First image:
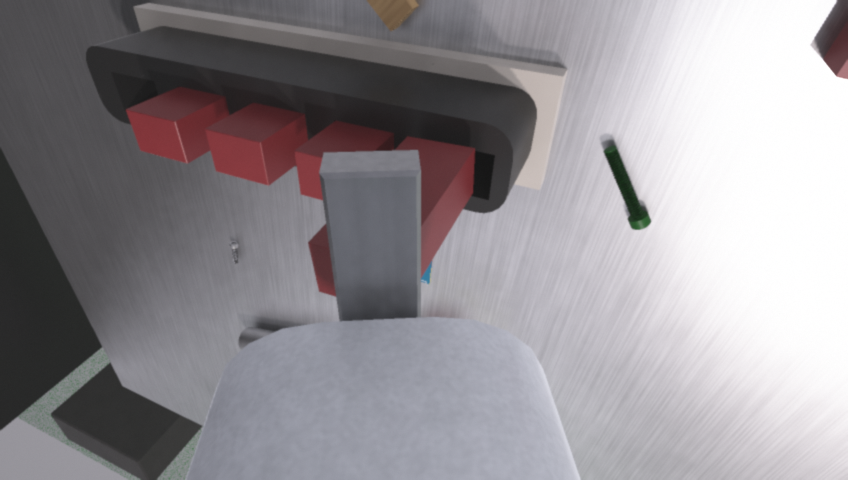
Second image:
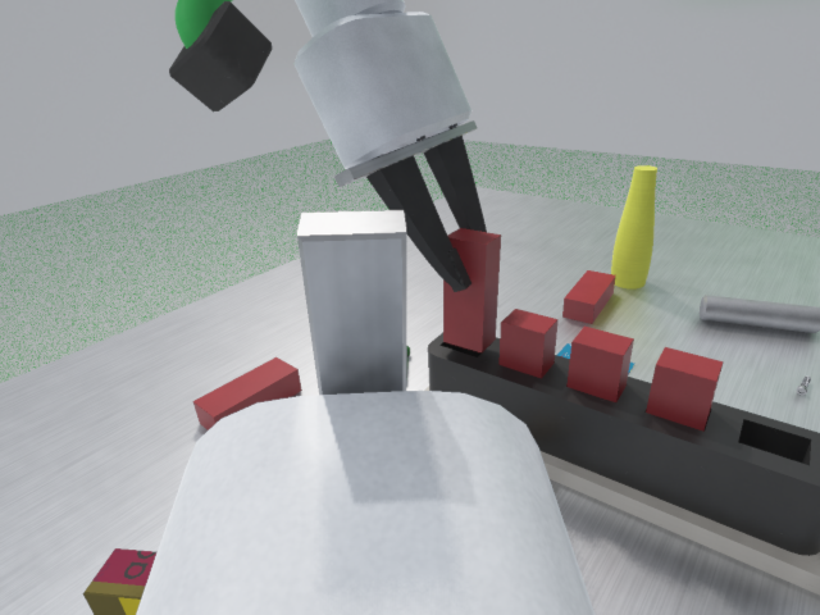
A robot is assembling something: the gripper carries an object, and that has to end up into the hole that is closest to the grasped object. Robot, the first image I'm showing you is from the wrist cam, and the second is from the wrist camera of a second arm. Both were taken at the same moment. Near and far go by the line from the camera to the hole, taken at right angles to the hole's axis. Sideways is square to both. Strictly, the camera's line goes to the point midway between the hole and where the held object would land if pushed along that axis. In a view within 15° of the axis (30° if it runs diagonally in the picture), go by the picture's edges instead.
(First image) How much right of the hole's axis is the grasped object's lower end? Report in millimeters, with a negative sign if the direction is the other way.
-6.9

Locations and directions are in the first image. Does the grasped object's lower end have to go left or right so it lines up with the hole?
right

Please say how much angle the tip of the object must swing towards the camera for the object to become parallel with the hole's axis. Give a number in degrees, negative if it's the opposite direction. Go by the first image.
-2

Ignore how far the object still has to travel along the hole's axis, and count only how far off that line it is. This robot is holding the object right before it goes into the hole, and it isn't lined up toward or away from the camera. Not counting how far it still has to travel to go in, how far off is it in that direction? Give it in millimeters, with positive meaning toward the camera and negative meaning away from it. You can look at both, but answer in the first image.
+1.6 mm

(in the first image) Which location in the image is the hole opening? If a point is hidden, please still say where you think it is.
x=458, y=170

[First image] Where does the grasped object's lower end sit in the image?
x=440, y=164

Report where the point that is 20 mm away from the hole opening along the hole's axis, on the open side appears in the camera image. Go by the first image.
x=440, y=195

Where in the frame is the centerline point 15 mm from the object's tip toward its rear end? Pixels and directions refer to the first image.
x=425, y=184

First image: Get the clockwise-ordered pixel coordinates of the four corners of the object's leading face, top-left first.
x=407, y=136, x=475, y=147, x=473, y=192, x=409, y=179

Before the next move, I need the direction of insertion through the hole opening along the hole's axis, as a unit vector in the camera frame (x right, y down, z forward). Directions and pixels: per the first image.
[0.38, -0.55, 0.74]

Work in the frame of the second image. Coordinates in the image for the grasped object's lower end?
x=469, y=340

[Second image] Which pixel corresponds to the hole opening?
x=466, y=344

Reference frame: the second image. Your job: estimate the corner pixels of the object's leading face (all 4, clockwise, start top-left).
x=443, y=341, x=457, y=329, x=495, y=339, x=481, y=353

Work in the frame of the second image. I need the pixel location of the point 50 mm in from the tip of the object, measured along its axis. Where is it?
x=471, y=266

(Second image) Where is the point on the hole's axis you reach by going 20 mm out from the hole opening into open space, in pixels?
x=466, y=316

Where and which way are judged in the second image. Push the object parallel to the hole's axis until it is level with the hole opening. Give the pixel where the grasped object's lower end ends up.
x=469, y=349

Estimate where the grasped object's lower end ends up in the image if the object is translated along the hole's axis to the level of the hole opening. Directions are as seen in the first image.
x=446, y=157
